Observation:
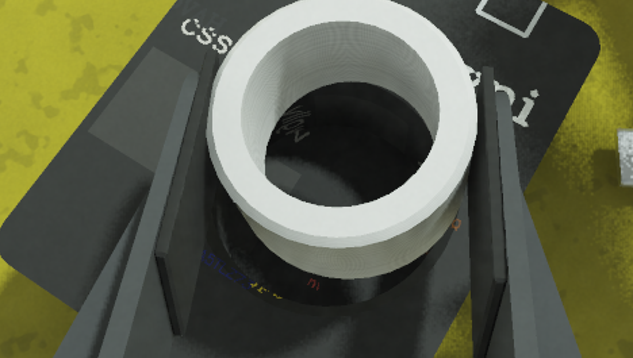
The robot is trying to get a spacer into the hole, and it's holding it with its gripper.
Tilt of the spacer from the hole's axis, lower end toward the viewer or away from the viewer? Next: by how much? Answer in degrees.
1° away

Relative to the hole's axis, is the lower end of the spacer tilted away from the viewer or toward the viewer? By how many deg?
1° away

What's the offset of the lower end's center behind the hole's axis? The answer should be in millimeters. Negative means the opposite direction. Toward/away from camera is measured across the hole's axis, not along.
-0.2

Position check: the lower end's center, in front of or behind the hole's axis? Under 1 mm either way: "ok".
ok

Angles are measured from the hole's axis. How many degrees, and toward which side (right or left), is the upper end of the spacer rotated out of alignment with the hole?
4° to the left

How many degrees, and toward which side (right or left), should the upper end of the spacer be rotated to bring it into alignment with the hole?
4° to the right

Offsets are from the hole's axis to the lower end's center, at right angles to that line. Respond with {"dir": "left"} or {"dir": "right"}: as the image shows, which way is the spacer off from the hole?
{"dir": "right"}

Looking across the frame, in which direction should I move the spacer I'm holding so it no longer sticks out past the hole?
To the left.
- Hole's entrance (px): (328, 181)
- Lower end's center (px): (349, 160)
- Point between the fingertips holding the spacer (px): (347, 102)
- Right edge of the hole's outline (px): (448, 177)
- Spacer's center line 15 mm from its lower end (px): (343, 127)
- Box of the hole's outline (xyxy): [208, 73, 448, 303]
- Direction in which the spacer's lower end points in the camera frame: [0.08, 0.41, 0.91]
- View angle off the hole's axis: 17°
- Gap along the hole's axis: 11.5 mm
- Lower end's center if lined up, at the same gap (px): (326, 159)
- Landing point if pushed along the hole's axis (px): (349, 182)
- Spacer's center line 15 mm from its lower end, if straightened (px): (349, 126)
